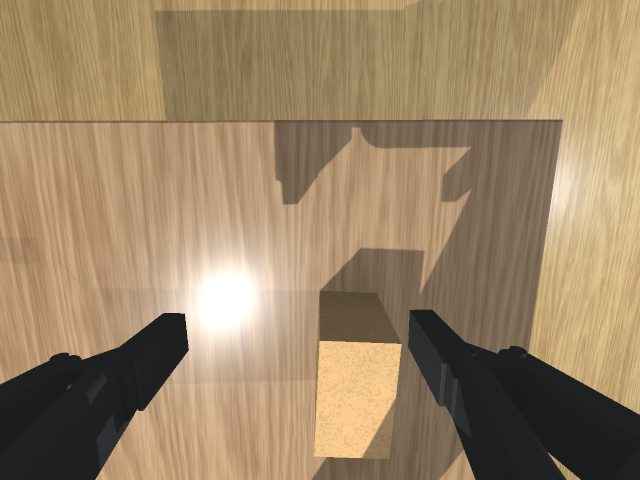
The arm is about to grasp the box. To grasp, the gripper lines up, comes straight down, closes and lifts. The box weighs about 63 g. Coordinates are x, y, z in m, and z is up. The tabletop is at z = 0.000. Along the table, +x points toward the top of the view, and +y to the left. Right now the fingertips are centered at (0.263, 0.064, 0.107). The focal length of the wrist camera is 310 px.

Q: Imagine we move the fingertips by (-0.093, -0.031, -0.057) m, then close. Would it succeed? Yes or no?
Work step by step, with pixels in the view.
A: Open fingertips: (282, 416) and (423, 414)
Their height above the table: 0.050 m
Way in: clear.
The fingers overlap it by 0.025 m from their tips.
Width at the pads: 0.044 m
Once gripped, the pads press on it head-on.
Weight: about 63 g
Center of mass: (349, 363), 0.033 m horizontally from the middle of where it's gripped
The pads can hold that.
Answer: Yes
